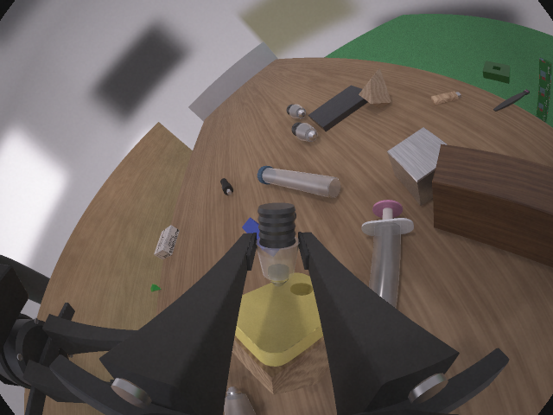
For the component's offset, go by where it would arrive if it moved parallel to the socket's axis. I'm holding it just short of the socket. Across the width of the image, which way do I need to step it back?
To the right.
